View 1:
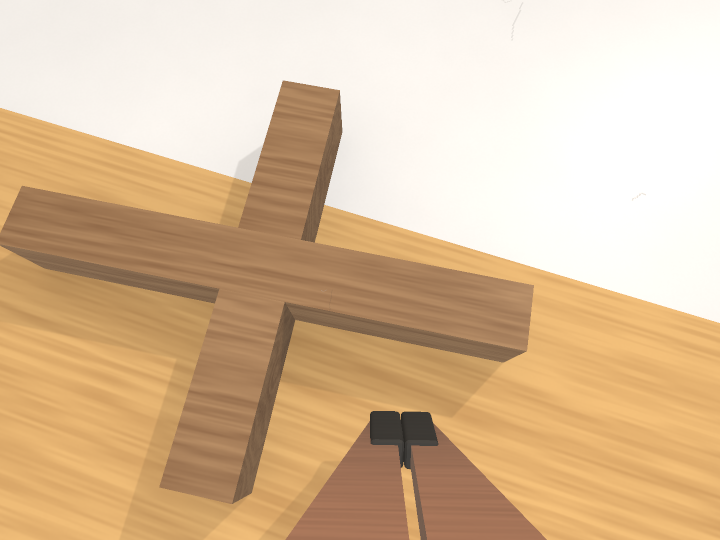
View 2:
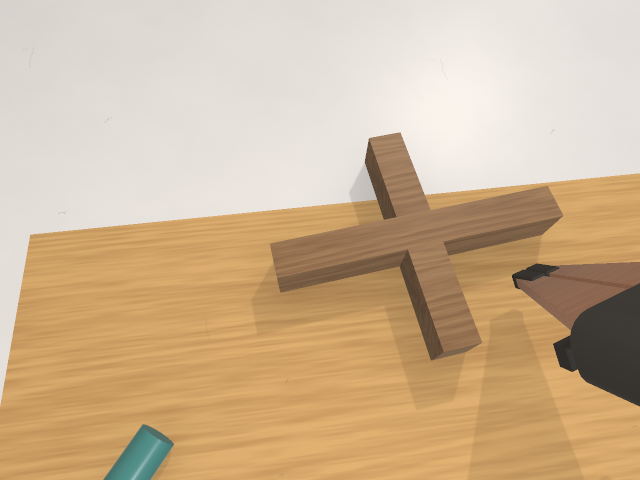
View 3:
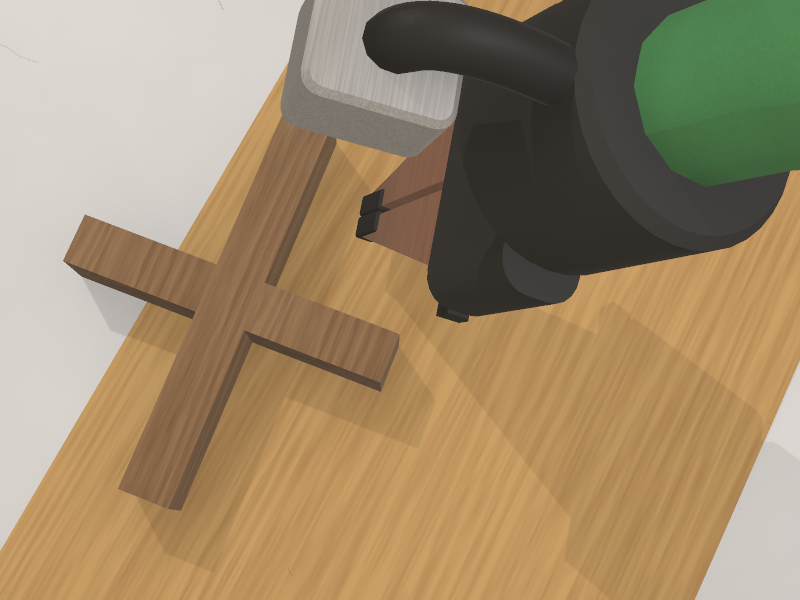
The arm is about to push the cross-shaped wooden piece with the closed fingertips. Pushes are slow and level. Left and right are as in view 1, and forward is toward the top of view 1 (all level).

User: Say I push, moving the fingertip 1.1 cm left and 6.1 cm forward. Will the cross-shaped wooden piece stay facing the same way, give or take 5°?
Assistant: No
